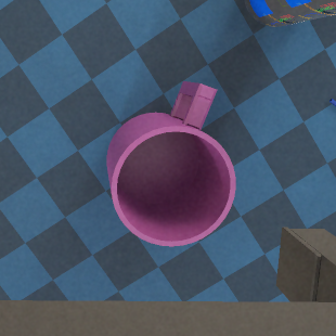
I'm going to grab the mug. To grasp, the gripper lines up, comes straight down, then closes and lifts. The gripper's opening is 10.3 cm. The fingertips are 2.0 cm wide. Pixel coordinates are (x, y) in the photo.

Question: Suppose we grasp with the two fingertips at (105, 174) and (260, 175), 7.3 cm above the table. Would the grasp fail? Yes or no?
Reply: No
